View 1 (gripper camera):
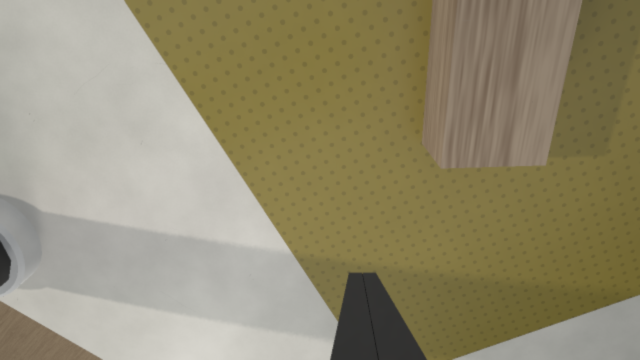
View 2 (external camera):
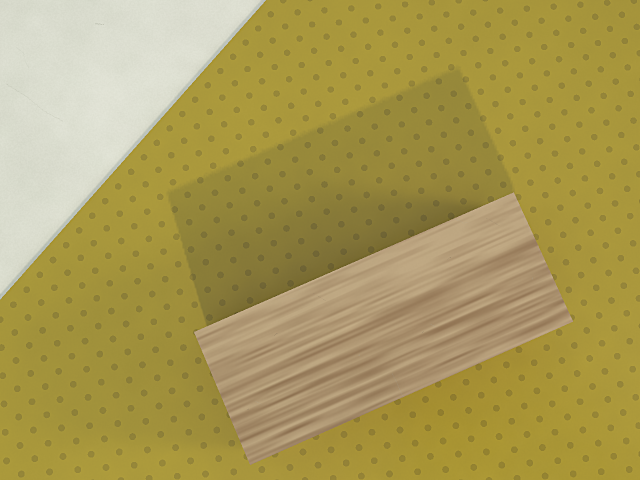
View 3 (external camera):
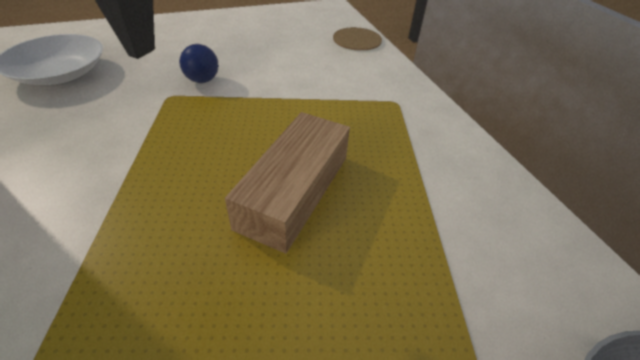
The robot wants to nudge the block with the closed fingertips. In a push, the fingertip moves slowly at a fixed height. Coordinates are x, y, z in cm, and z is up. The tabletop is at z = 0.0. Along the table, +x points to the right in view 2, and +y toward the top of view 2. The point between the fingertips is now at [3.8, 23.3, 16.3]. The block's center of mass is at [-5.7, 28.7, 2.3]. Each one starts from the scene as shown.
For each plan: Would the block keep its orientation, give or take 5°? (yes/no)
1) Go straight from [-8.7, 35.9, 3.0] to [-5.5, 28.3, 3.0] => yes
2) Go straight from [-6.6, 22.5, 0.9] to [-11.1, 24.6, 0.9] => no
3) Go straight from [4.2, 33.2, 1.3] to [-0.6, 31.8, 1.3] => yes
